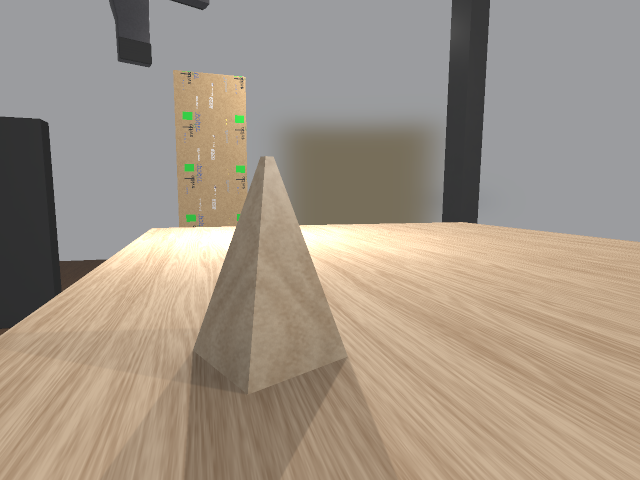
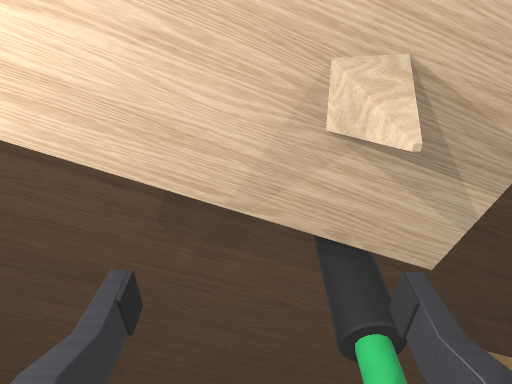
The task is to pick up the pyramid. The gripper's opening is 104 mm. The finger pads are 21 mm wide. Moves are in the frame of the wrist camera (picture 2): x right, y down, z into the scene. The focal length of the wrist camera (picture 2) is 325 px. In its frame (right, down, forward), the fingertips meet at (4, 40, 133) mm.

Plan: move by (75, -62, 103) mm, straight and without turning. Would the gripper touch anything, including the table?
No.
